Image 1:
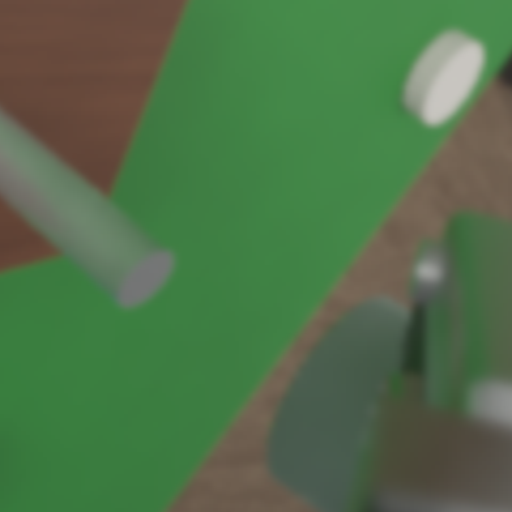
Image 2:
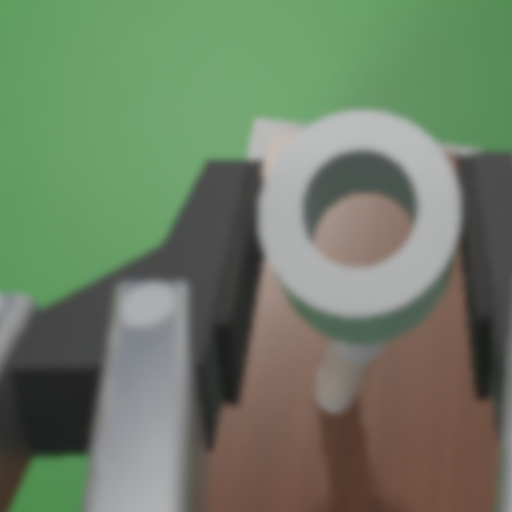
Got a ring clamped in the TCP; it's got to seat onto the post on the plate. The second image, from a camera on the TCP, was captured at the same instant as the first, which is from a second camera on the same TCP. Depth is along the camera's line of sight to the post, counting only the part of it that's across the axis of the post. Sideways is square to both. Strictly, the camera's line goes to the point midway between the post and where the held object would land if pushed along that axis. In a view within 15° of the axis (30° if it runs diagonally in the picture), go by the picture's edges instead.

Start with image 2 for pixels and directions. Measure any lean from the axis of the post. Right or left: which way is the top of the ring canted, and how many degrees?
Left, 8 degrees
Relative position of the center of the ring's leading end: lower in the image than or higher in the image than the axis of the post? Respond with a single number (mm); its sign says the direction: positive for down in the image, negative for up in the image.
-4.6
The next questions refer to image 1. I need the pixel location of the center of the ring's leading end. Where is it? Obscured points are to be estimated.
[334, 385]
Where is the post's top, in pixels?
[146, 279]
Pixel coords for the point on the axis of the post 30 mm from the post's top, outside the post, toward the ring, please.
[339, 448]
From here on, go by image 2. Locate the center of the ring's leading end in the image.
[365, 246]
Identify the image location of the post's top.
[359, 332]
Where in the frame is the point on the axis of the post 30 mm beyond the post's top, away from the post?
[383, 275]
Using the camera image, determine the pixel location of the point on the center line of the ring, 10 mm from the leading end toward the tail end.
[361, 220]
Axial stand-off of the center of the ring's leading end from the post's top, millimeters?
24.7 mm
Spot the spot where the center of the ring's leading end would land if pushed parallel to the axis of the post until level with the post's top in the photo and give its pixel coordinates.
[349, 296]
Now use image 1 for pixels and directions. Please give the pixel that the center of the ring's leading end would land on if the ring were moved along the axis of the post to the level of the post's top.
[180, 255]
